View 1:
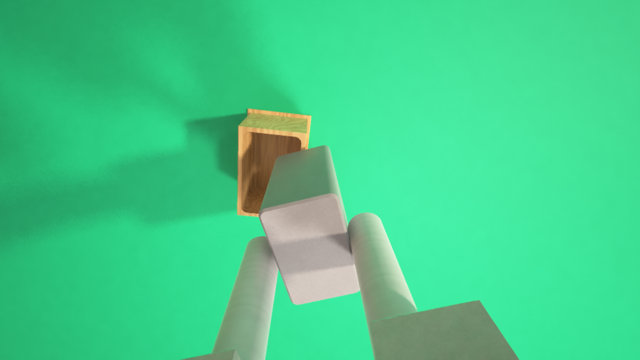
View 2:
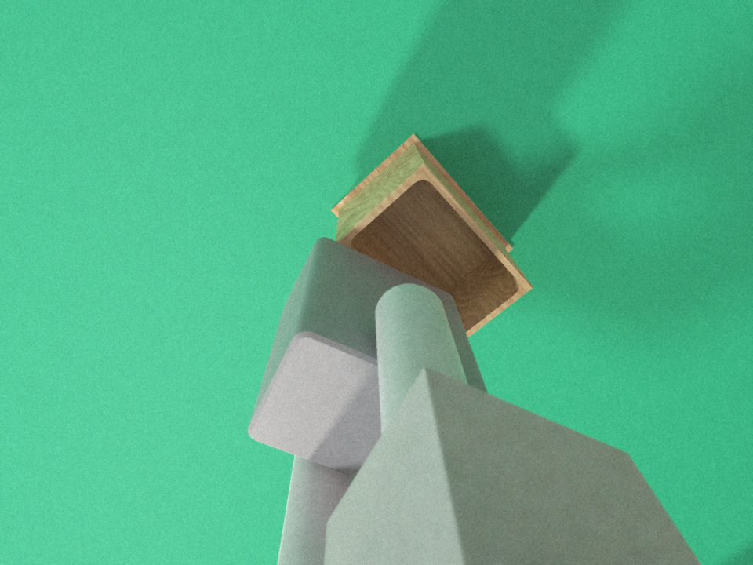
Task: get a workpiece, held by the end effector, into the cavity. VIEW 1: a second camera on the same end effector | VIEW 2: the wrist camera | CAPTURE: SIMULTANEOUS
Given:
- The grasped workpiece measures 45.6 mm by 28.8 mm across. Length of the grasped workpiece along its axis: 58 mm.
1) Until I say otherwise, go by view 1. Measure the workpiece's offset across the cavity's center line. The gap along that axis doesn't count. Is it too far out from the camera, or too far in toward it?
Too far out from the camera, 3 mm.

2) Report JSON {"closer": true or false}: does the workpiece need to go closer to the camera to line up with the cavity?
{"closer": true}

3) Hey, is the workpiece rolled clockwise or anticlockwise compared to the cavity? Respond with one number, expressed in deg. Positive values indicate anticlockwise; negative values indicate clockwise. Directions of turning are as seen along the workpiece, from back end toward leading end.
20.8

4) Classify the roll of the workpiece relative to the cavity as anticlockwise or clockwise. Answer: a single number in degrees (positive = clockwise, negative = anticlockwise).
-20.8

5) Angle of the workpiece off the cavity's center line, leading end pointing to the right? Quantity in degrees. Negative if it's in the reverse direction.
0.0
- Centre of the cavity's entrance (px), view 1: [270, 176]
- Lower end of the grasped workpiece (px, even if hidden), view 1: [312, 188]
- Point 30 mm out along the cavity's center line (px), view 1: [261, 203]
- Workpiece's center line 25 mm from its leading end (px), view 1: [312, 211]
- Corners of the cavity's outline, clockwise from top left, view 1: [242, 131], [302, 137], [294, 217], [241, 212]
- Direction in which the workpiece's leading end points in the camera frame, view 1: [-0.03, -0.40, 0.92]
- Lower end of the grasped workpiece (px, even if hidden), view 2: [368, 304]
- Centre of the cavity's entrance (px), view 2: [436, 266]
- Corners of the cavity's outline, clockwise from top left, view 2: [345, 244], [423, 174], [523, 287], [447, 346]
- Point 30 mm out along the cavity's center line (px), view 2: [452, 312]
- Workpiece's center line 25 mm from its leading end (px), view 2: [369, 346]
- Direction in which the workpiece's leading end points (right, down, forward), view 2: [-0.03, -0.40, 0.92]
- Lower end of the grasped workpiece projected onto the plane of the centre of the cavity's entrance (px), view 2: [368, 304]
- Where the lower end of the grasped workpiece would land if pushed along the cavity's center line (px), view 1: [312, 188]

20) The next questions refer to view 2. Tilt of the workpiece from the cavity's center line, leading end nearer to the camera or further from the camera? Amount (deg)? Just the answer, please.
0.0°
